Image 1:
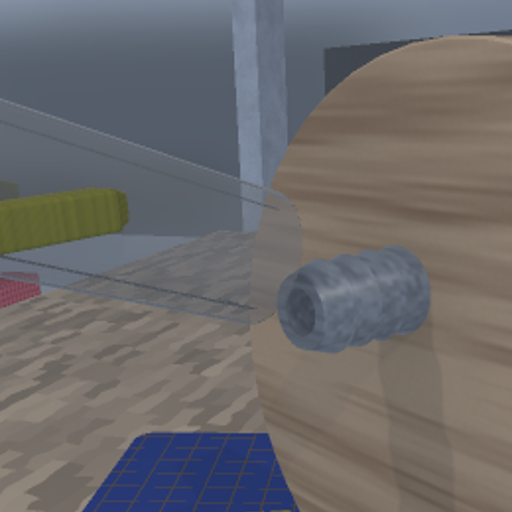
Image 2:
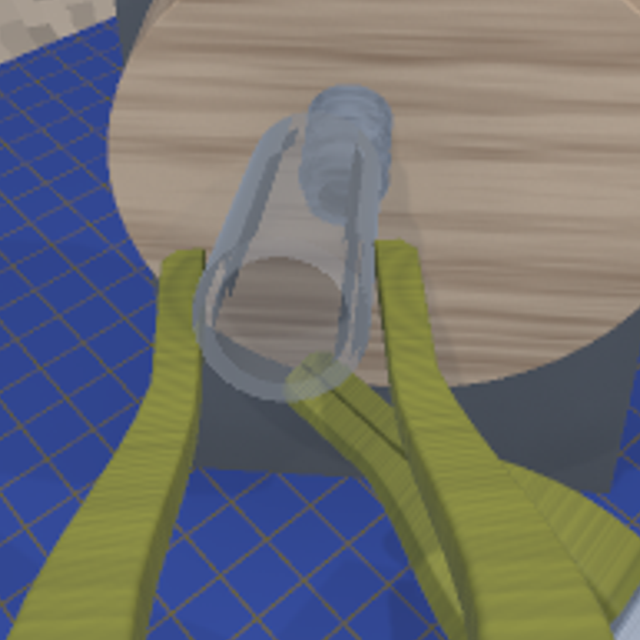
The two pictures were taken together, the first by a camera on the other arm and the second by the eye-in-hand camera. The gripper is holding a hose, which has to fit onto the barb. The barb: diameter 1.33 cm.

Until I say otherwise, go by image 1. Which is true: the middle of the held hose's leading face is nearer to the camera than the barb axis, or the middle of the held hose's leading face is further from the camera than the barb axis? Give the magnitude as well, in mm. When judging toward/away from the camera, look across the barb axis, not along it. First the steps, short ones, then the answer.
Image 1: leading end at [259, 258], barb at [299, 312]
Image 2: leading end at [315, 174], barb at [341, 198]
Let g be the gap along the axis, d the offset away from image 1's camera, and s the offset downward in image 1
s ≈ -8.1 mm
In image 1 it looks 3.7 mm out along the axis: 0.8 g + 0.6 d + 0.03 s = 3.7
In image 2 it looks -3.9 mm across the axis (right is positive): -0.94 d + 0.35 s = -3.9
Solving: g = 4.1 mm, d = 1.1 mm
Final answer: Further, 1.1 mm

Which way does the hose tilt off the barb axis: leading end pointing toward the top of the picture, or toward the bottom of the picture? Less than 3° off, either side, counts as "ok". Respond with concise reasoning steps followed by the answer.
Leading end at [259, 258]
30 mm back along its center line: [43, 201]
If it were straight, that would be at [39, 295]
The difference has a component of 90.3 px toward the top of the picture
At about 9.34 px/mm, that's 90.3 / 9.34 = 9.7 mm
Its tail end leans asin(9.7 / 30) = 19° that way, so its leading end points toward the bottom of the picture
Final answer: Down

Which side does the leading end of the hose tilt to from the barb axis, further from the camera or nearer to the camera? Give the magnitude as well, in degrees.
Further, 6°

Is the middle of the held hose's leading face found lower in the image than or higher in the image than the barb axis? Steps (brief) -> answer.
Leading end at [259, 258], barb at [299, 312]
Gap along the axis ≈ 4.0 mm
Pushed straight on, it lands at [283, 253]
Its miss has a component of 60.6 px toward the top of the picture
Scale that way ≈ 7.47 px/mm
Offset = 60.6 / 7.47 = 8.1 mm
Final answer: Higher
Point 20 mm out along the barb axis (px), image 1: [170, 341]
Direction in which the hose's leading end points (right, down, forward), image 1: [0.75, 0.09, 0.66]
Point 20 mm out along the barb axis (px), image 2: [330, 302]
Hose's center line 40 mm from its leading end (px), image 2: [283, 310]
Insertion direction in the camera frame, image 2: [0.08, -0.57, 0.82]
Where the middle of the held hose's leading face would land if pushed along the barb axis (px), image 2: [318, 155]

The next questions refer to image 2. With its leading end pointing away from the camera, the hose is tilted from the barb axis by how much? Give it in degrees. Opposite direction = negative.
20
